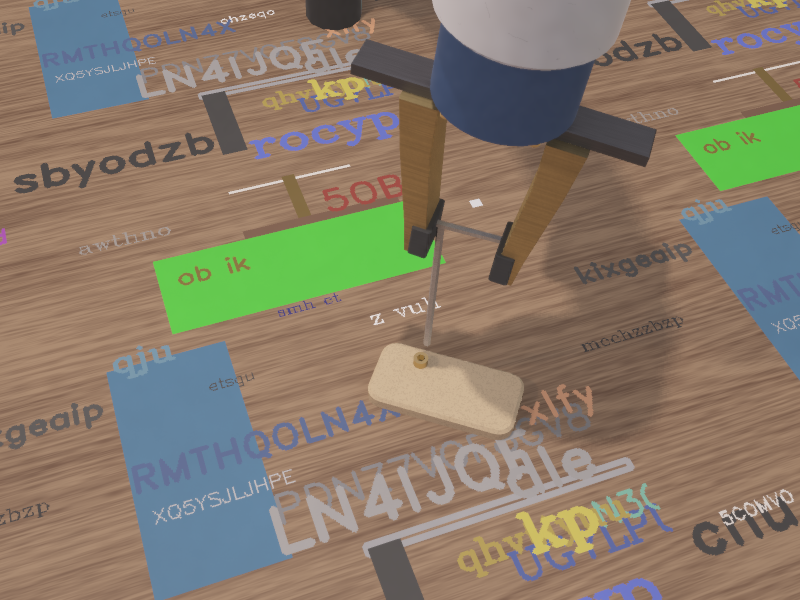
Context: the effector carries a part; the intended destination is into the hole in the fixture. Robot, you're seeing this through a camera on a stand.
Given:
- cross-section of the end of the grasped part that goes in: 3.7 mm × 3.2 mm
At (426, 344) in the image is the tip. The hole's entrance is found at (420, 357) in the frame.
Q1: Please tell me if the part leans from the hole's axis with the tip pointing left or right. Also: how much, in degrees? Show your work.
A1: Tip at (426, 344)
50 mm back along its center line: (435, 272)
If it were straight, that would be at (431, 280)
The difference has a component of 2.9 px right
At about 2.13 px/mm, that's 2.9 / 2.13 = 1.4 mm
Its upper end leans asin(1.4 / 50) = 2° that way, so its tip points left
Answer: Left, 2°

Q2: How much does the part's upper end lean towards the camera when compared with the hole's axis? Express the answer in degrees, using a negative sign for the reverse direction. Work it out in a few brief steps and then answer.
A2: If it were straight, the part would be seen about 37° from end-on
It's seen about 43° from end-on
Its upper end leans 43 - 37 = 6° away from the camera, so its tip points towards the camera
Answer: -6

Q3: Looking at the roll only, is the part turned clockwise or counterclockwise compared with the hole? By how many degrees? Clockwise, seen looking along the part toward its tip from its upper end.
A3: Unclear from this view: probably between 28° clockwise and 13° counterclockwise. I'd look again from closer, or from another side.

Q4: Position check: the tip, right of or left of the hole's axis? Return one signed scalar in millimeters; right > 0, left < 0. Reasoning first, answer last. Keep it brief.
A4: Tip at (426, 344), hole at (420, 357)
Gap along the axis ≈ 14.2 mm
Pushed straight in, it lands at (425, 360)
Its miss has a component of 4.7 px right
Scale that way ≈ 1.93 px/mm
Offset = 4.7 / 1.93 = 2.4 mm
Answer: 2.4

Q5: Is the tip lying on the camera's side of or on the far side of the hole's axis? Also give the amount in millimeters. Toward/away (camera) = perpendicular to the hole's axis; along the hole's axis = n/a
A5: Camera's side, 1.4 mm

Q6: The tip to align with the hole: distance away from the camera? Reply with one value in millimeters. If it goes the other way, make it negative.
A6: 1.4

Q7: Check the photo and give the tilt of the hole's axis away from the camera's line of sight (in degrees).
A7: 36°
